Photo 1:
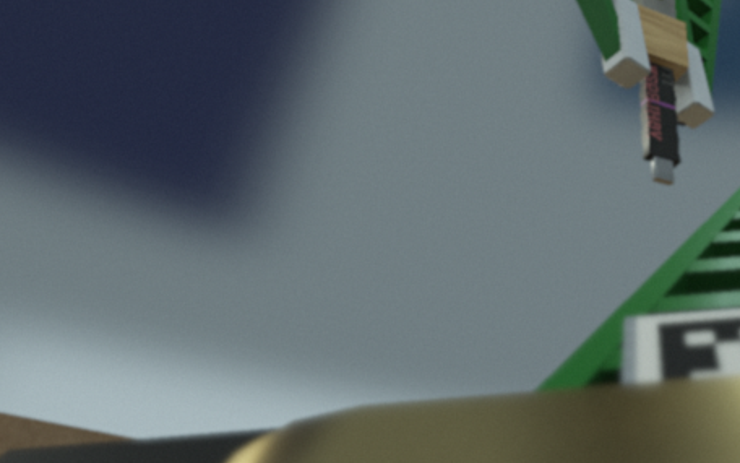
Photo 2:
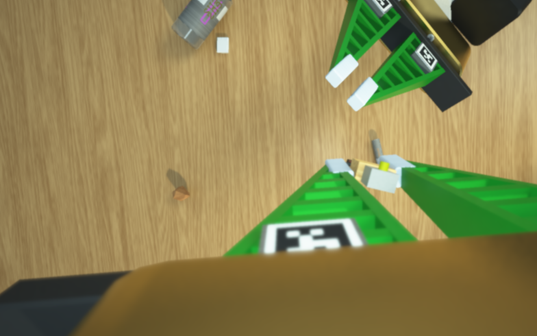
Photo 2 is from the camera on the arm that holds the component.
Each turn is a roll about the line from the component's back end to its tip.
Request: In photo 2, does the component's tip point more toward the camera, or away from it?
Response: Away
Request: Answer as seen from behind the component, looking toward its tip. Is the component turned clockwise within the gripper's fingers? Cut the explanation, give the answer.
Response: Yes
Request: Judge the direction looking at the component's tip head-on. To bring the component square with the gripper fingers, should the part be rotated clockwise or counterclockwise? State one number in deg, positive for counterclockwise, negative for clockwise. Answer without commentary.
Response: -18
